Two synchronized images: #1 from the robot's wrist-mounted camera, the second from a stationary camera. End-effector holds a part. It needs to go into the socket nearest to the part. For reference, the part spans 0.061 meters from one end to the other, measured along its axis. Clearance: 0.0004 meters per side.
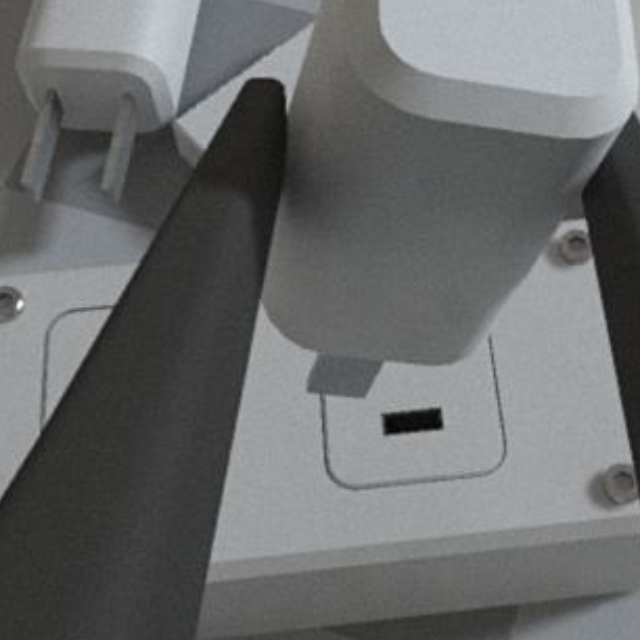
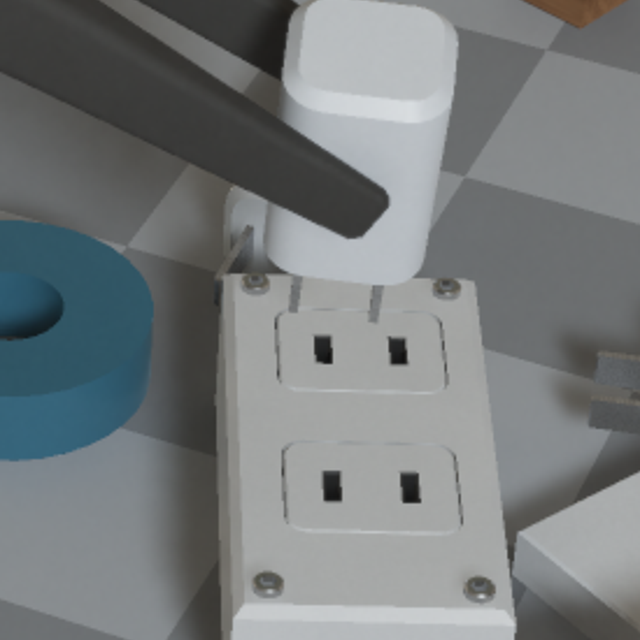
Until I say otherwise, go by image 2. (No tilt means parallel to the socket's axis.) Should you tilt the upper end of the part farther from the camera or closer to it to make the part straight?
farther

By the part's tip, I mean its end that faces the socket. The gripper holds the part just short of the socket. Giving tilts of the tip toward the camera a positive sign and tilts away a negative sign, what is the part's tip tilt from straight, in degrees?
-14.8°

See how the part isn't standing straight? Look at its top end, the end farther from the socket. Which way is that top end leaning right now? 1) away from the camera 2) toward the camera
2

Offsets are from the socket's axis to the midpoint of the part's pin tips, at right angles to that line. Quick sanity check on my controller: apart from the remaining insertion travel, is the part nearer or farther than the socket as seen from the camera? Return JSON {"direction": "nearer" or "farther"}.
{"direction": "farther"}

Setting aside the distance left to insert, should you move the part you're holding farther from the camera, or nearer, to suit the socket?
Nearer

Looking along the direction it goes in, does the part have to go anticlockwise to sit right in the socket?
Yes

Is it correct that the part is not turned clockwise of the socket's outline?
No

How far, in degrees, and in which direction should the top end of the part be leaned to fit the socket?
2.4° to the left

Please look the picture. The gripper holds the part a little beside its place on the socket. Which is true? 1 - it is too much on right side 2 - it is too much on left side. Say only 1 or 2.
2
